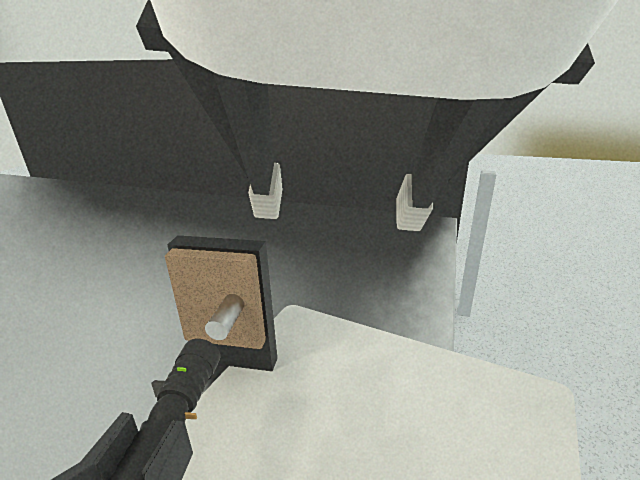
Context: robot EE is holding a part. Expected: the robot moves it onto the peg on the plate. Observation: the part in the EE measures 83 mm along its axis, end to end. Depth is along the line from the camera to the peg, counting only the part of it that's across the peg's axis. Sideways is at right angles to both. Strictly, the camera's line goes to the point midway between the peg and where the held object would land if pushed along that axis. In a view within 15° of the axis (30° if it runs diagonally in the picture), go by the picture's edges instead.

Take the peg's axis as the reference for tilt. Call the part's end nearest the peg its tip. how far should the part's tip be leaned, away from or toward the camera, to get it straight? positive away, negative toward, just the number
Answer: -2.6°

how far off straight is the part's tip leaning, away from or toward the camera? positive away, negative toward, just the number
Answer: +2.6°

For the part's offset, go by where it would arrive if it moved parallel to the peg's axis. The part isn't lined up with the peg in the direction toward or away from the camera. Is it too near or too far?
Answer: Too near

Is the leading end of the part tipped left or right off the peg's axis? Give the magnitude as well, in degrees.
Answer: 3.5 deg left

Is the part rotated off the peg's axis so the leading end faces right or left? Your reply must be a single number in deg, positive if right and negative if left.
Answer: -3.5

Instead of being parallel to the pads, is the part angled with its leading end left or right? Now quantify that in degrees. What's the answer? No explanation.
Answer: 4.3 deg left
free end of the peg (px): x=216, y=330
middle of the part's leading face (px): x=202, y=352
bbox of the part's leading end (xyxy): [184, 338, 220, 366]
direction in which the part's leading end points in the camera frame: [0.11, -0.45, 0.89]

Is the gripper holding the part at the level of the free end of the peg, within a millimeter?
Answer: no
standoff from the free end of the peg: 22.2 mm
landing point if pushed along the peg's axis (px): x=217, y=329
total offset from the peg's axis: 2.1 mm
